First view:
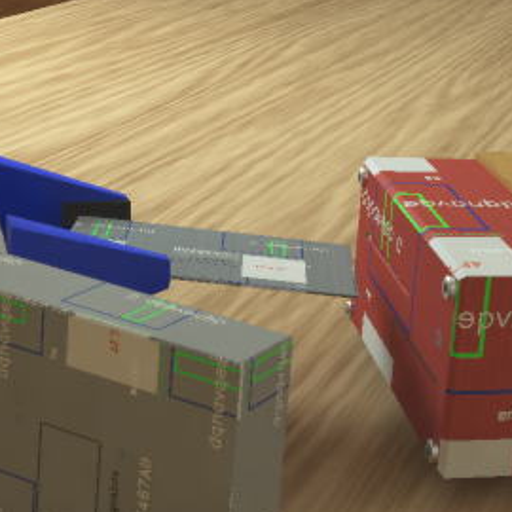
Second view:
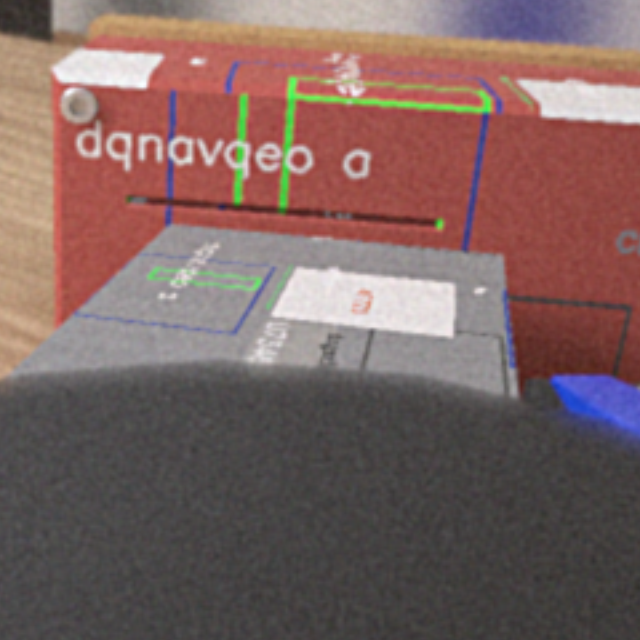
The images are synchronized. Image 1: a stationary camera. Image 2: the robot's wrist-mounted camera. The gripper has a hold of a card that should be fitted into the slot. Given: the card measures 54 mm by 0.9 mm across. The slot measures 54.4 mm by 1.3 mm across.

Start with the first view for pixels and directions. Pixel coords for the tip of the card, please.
[354, 270]

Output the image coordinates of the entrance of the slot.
[386, 262]

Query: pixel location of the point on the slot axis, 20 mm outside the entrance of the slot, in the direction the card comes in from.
[323, 262]

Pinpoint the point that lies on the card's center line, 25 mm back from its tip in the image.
[272, 261]

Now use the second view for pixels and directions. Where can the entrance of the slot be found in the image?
[282, 212]

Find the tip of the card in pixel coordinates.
[328, 241]

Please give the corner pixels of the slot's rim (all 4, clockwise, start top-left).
[135, 197], [432, 221], [431, 228], [135, 204]

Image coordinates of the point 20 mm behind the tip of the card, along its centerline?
[308, 283]

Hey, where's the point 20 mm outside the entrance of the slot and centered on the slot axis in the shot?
[279, 256]

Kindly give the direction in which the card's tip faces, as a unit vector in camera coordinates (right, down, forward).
[0.26, -0.27, 0.93]

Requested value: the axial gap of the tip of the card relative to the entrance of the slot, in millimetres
11.9

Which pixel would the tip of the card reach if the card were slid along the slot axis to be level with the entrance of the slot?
[327, 216]

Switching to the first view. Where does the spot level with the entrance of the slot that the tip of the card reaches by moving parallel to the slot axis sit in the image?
[392, 270]

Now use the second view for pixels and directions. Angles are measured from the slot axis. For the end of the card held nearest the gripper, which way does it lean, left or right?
left

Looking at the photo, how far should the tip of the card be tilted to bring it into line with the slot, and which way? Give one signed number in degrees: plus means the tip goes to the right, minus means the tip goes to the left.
-9.8°

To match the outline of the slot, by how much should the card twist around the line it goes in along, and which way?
Clockwise, 3.0°.

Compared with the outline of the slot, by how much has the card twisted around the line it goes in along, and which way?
Anticlockwise, 3.0°.

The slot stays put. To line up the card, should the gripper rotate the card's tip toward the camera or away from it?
Rotate the tip 3.8° toward the camera.

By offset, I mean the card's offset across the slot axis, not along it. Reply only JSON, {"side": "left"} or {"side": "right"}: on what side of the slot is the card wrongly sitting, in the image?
{"side": "right"}

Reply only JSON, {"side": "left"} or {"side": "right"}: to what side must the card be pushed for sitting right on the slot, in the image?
{"side": "left"}
